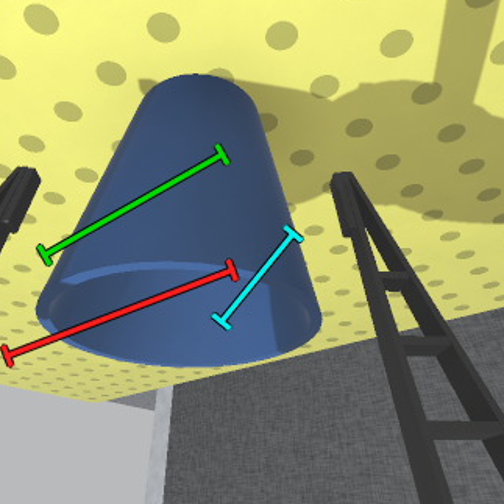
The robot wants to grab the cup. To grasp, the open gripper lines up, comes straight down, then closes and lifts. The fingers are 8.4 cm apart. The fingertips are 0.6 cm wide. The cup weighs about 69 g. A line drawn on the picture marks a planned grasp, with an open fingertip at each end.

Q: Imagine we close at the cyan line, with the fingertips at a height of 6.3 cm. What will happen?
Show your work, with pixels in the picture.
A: Open fingertips: (221, 321) and (293, 233)
Way in: a finger hits the cup at (309, 318).
Answer: A finger hits the cup on the way in.
